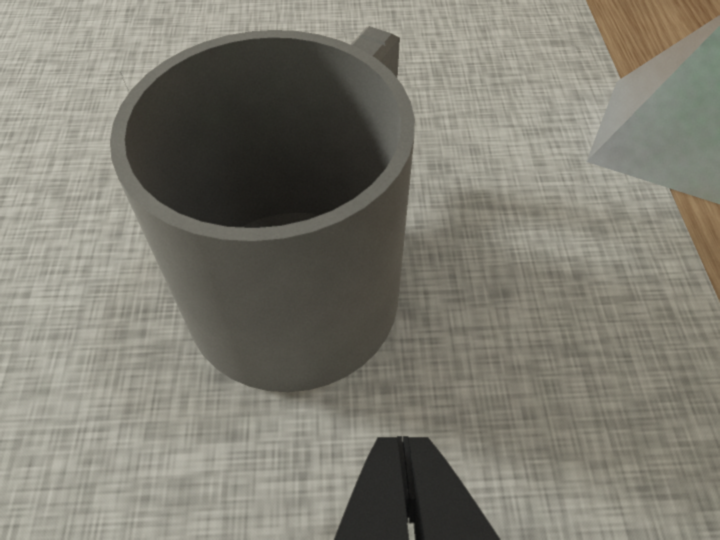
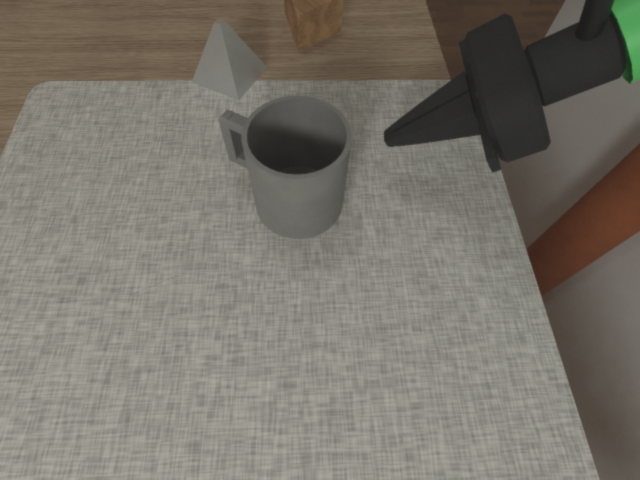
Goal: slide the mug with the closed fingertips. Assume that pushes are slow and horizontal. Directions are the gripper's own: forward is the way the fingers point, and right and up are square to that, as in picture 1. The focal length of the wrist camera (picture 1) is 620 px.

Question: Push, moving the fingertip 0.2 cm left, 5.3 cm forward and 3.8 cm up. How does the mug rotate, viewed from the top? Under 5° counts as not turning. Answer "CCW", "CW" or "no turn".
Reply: CCW

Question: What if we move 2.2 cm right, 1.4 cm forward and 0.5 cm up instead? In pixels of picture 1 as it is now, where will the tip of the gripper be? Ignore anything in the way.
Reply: (487, 398)

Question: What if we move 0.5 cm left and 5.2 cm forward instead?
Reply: (377, 347)

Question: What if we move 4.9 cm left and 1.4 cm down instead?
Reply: (202, 494)
